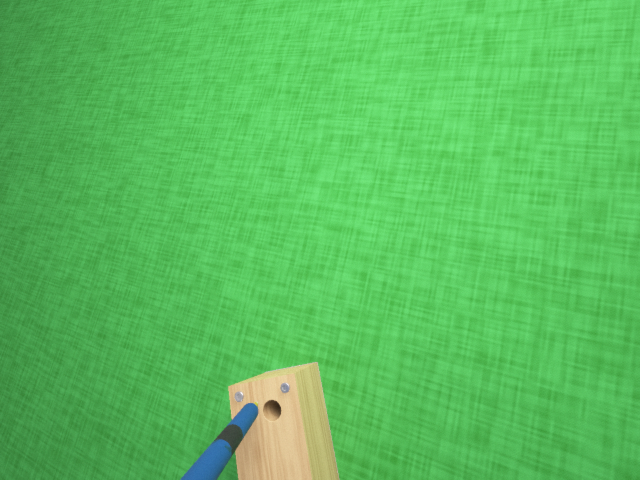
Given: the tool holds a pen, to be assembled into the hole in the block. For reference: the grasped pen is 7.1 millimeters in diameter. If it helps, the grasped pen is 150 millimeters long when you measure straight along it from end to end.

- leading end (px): (257, 402)
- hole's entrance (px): (271, 410)
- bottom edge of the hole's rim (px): (271, 421)
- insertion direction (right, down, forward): [0.21, 0.25, 0.95]
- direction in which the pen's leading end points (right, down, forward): [0.00, 0.23, 0.97]
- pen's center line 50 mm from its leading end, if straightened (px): (196, 437)

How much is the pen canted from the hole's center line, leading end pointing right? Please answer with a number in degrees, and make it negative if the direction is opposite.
-12

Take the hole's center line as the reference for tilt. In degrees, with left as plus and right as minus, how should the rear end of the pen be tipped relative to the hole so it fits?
+12°

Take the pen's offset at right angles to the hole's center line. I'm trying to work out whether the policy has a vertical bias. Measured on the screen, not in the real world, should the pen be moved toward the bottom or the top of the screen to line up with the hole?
Bottom

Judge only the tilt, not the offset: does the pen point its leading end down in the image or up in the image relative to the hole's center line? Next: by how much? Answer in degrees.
up, 1°
